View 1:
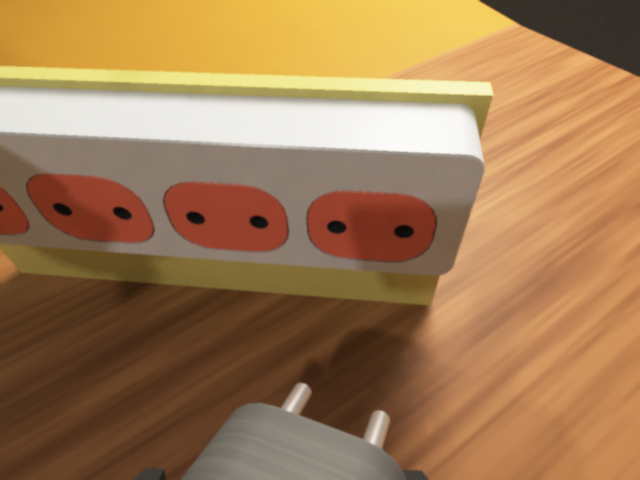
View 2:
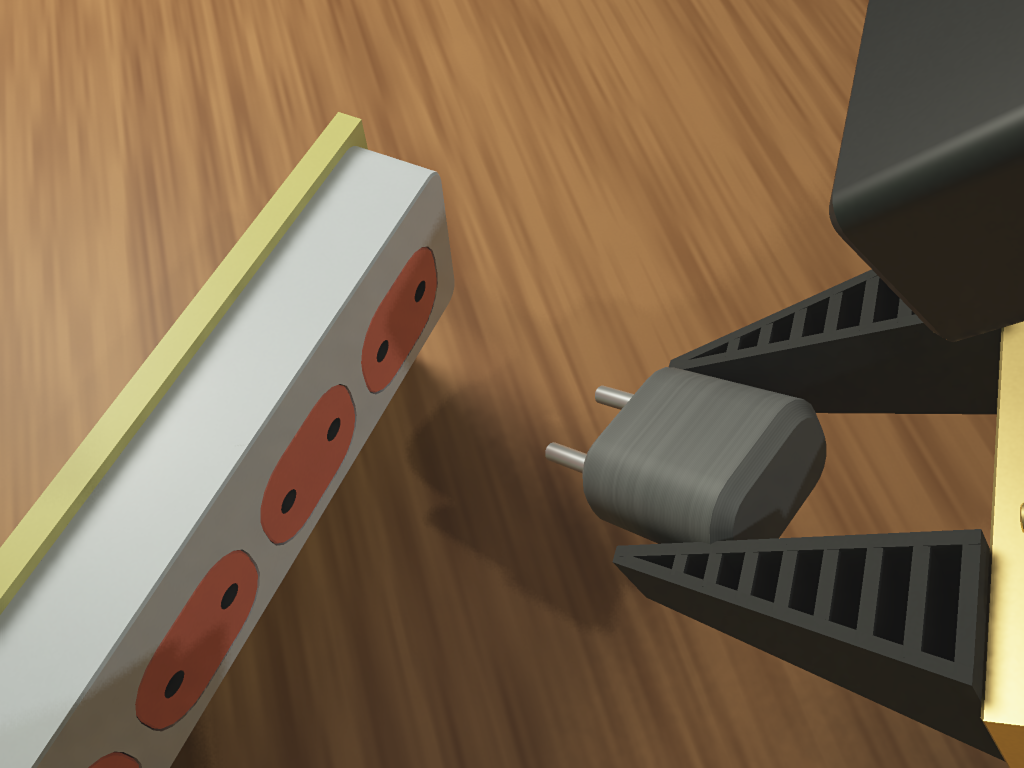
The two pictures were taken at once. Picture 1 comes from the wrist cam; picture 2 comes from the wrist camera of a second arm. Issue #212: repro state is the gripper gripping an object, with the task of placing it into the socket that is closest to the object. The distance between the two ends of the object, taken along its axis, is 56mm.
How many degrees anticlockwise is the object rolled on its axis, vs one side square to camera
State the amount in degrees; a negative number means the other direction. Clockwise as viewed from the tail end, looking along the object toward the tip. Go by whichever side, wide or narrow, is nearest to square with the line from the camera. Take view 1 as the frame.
11.0
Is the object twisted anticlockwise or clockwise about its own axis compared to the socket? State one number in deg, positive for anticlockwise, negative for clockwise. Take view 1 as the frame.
-2.8
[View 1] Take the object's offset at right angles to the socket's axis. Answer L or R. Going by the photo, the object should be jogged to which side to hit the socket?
R
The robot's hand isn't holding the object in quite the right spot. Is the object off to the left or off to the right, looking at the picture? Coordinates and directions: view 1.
It's off to the left.
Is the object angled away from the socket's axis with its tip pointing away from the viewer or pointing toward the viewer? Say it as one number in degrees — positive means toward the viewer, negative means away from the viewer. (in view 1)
-30.4
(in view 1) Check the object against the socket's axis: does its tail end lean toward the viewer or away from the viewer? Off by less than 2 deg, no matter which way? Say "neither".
Toward
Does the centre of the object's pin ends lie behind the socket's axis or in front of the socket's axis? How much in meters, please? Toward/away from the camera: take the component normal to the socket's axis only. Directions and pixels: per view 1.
0.009 m behind
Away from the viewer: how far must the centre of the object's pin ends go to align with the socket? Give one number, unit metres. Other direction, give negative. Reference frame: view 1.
-0.009
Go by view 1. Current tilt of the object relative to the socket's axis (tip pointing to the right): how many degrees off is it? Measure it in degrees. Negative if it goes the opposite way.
13.1
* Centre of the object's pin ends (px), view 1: [341, 403]
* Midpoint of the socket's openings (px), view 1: [369, 229]
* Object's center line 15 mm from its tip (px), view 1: [319, 449]
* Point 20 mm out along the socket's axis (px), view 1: [366, 287]
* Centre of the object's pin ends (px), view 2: [575, 421]
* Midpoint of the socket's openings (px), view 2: [401, 320]
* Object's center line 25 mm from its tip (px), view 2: [658, 449]
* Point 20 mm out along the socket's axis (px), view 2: [477, 348]
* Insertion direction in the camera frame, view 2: [-0.91, -0.34, 0.23]
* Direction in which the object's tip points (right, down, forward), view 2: [-0.66, -0.21, 0.72]
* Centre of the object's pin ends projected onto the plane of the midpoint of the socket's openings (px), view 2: [398, 355]
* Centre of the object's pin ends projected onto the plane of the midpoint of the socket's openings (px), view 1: [354, 248]
